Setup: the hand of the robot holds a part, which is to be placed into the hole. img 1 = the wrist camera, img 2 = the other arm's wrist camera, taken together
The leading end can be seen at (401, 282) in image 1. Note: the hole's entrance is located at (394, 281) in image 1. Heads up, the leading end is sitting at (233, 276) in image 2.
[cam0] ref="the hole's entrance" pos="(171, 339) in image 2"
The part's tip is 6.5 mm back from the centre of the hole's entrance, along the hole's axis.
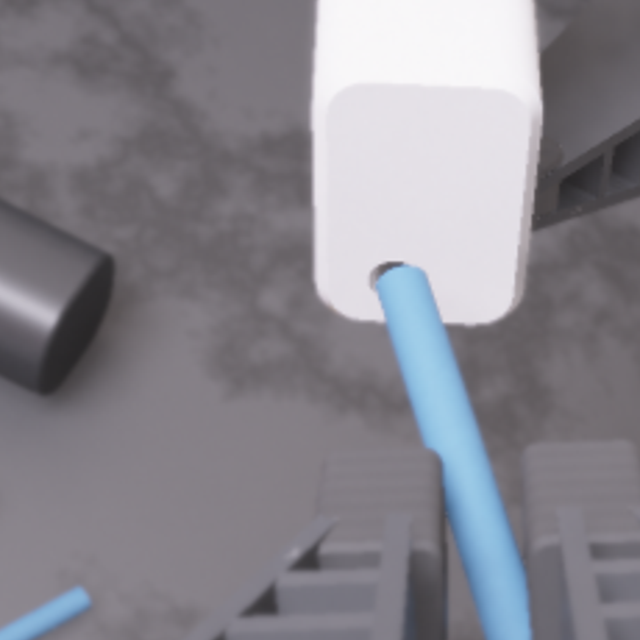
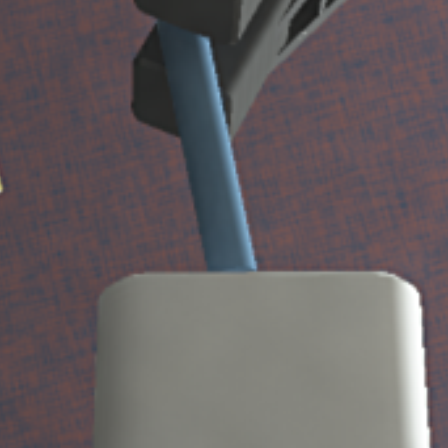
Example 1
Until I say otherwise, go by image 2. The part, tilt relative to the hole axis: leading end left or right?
right
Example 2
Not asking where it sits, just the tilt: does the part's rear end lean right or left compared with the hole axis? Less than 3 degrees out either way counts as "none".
left
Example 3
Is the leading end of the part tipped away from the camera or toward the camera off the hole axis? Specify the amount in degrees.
away, 15 degrees
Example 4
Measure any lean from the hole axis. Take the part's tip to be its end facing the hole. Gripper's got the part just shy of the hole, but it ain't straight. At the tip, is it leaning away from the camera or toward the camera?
Away
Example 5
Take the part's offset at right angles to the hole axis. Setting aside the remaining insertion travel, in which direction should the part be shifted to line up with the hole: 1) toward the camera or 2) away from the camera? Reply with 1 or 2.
2
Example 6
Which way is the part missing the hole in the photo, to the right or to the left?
It's missing it to the right.
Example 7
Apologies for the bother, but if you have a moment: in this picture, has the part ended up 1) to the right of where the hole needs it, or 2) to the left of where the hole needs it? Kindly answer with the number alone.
1
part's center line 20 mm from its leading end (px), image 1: (465, 480)
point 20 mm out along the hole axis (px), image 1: (393, 445)
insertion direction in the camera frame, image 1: [-0.05, -0.78, 0.62]
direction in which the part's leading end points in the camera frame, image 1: [-0.29, -0.86, 0.42]
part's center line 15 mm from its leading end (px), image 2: (202, 127)
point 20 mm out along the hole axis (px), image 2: (174, 163)
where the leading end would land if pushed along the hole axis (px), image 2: (233, 336)
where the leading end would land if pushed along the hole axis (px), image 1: (401, 232)
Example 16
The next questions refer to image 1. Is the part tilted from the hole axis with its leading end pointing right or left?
left
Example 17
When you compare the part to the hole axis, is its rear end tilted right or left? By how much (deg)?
right, 15 degrees
